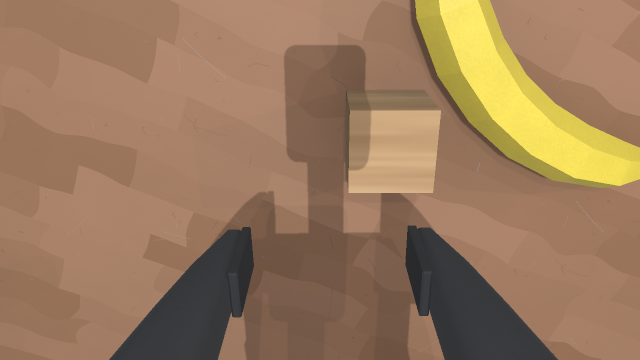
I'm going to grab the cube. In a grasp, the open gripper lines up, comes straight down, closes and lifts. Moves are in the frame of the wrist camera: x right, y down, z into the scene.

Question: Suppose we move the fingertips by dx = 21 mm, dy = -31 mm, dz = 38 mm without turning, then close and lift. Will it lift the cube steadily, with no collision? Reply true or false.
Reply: true

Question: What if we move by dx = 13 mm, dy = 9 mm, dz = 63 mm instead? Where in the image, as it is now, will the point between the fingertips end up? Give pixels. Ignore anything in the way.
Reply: (355, 246)

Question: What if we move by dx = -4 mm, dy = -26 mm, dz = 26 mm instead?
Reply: (316, 160)

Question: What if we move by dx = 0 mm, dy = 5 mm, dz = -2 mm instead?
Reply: (329, 264)

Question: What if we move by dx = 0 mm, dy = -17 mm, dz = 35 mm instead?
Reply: (327, 185)

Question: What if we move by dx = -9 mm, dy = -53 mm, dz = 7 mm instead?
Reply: (299, 70)

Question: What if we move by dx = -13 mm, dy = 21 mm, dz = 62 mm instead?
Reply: (294, 276)

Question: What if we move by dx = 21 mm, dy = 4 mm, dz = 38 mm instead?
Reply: (383, 242)
